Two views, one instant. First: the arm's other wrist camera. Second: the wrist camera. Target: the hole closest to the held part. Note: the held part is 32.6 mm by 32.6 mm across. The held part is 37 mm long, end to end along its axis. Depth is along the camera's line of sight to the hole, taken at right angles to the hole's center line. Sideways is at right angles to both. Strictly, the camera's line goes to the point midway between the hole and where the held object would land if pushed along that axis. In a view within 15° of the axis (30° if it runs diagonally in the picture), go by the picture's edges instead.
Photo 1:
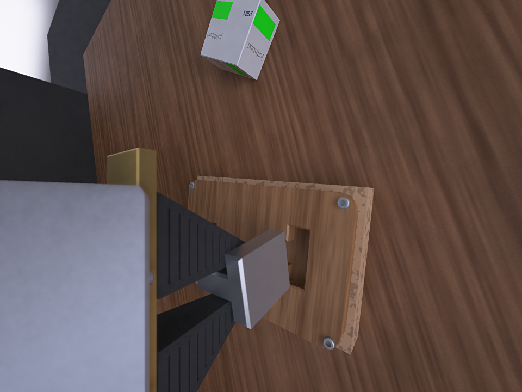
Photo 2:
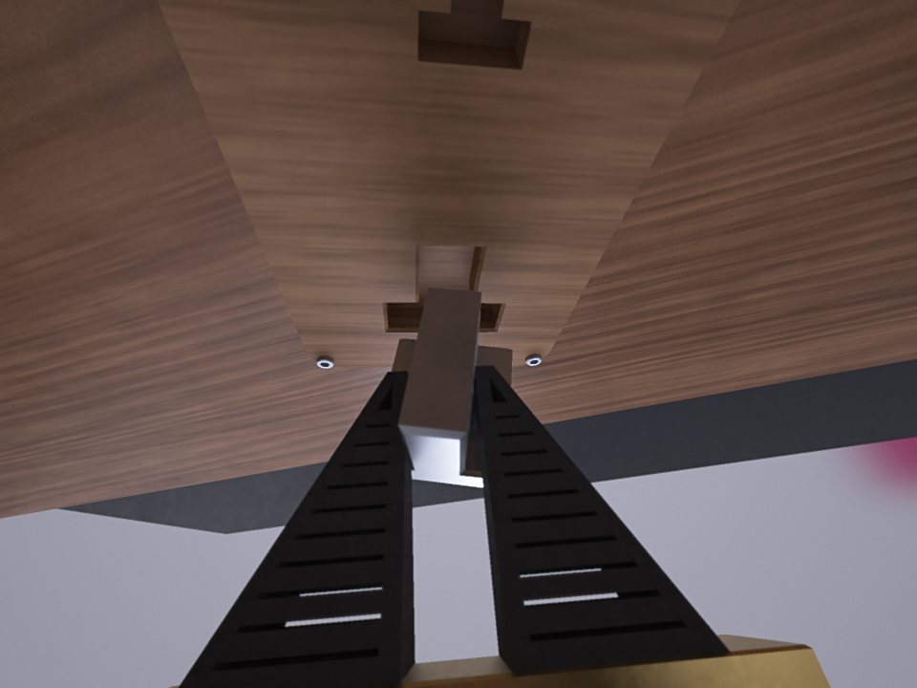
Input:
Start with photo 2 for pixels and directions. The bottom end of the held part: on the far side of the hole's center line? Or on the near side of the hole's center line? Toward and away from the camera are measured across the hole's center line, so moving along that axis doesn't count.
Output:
Near side

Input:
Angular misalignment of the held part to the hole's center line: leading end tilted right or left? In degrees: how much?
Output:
Right, 10.7°

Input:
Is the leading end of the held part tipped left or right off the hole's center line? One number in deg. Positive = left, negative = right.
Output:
-10.7

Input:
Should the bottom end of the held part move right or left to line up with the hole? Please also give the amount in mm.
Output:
Left, 2.0 mm

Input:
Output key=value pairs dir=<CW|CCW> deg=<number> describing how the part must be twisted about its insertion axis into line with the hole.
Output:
dir=CW deg=5.6

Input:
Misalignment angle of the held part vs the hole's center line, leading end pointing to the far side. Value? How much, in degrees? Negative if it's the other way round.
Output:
1.4

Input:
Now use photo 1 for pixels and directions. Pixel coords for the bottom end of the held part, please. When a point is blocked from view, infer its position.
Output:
(264, 254)

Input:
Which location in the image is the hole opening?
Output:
(279, 252)

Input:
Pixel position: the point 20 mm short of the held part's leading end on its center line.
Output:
(242, 269)

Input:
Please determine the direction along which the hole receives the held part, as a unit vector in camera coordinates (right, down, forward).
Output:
[0.58, 0.00, 0.82]

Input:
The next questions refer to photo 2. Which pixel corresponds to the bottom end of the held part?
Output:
(455, 327)

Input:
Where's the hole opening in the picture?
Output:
(446, 294)

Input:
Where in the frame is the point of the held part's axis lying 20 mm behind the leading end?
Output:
(446, 392)

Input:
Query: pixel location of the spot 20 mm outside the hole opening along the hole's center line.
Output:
(450, 351)

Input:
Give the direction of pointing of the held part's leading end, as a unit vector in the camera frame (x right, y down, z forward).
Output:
[0.11, -0.81, 0.57]

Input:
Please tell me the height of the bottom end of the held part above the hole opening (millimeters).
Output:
14.0 mm

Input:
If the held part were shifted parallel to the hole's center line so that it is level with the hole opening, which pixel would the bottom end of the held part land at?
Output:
(452, 289)

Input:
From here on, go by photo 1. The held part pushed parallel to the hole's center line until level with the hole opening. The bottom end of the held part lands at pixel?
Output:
(276, 249)
